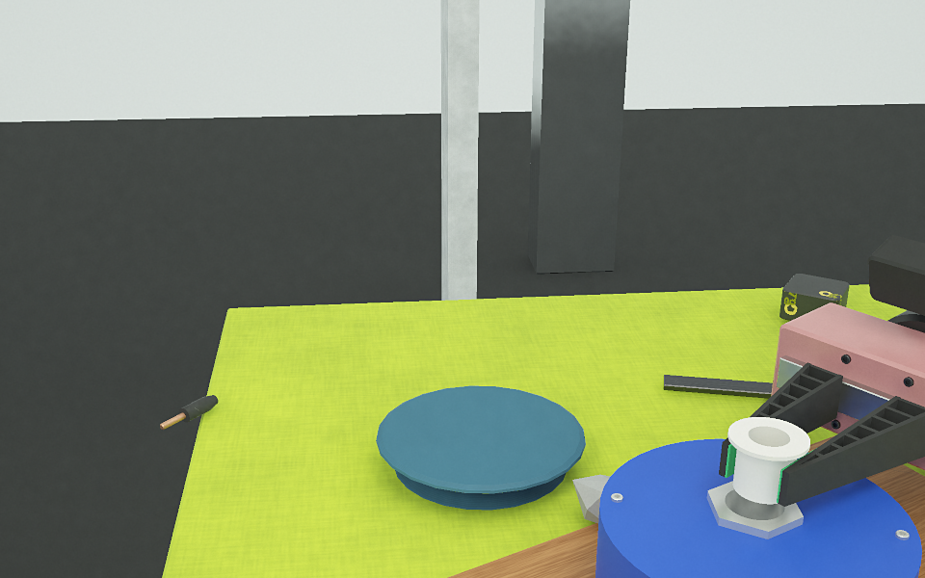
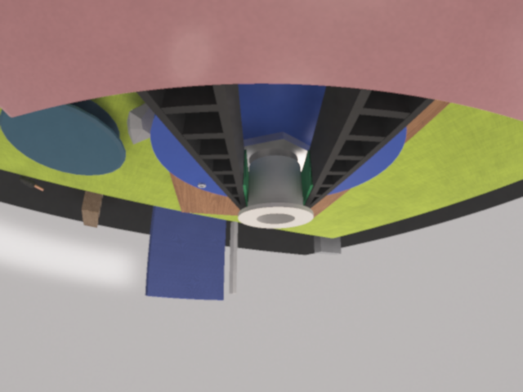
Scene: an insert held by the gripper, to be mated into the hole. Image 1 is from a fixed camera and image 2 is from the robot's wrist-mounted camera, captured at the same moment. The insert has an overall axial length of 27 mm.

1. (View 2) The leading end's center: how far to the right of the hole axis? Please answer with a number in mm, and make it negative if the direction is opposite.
+1
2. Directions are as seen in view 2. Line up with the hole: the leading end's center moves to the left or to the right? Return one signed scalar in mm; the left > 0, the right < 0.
+1
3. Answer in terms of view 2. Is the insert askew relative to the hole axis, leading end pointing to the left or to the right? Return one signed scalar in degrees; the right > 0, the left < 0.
0
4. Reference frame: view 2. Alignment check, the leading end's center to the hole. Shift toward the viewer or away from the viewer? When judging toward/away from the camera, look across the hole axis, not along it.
Away
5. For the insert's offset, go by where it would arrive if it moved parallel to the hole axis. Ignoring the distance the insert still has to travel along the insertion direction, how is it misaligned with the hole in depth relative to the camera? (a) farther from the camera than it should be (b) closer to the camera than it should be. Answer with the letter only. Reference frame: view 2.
b
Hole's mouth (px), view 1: [754, 503]
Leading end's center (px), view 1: [762, 487]
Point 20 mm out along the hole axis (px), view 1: [759, 466]
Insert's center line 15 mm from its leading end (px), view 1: [766, 459]
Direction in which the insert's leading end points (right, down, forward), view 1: [0.00, 0.93, 0.38]
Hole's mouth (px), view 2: [273, 161]
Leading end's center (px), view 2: [274, 168]
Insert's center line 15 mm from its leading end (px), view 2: [275, 195]
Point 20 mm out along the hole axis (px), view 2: [274, 195]
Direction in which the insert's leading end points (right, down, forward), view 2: [0.00, -0.93, 0.36]
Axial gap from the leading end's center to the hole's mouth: 7 mm
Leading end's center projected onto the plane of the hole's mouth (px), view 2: [274, 156]
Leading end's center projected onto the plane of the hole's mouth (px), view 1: [760, 500]
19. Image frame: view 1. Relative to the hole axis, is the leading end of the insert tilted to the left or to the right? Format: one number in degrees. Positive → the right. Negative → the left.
0
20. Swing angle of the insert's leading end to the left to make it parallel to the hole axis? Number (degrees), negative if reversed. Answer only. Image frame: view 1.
0
